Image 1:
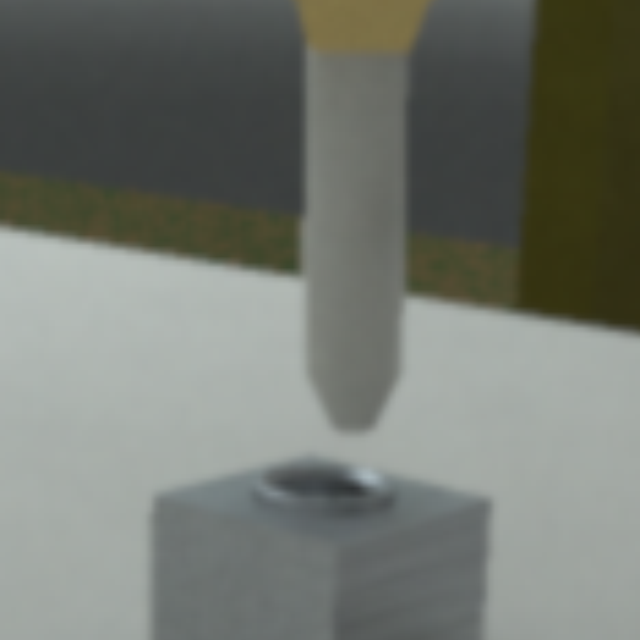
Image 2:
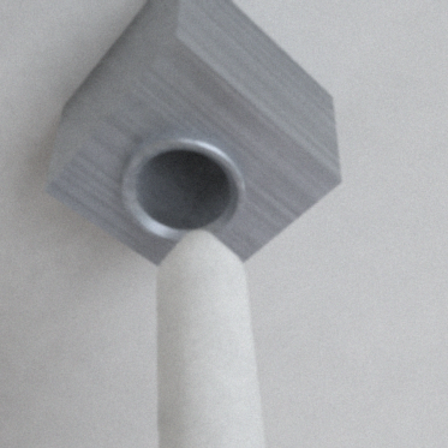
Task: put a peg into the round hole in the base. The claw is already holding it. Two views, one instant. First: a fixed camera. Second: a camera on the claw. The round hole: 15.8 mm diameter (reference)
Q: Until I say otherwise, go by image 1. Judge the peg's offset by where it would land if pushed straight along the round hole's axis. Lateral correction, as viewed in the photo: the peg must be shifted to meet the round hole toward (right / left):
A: Left
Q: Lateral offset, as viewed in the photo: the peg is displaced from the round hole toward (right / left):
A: Right
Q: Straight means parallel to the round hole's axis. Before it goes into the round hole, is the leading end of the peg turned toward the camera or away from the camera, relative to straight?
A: toward
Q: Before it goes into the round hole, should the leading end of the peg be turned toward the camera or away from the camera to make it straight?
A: away
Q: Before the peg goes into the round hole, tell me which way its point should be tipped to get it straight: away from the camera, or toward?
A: Away
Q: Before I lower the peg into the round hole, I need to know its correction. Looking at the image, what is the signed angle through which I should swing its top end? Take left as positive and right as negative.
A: -2°
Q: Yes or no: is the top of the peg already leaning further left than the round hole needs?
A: yes
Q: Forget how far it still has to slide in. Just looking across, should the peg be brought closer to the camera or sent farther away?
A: closer
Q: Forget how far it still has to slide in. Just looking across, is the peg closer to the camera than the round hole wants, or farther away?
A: farther away
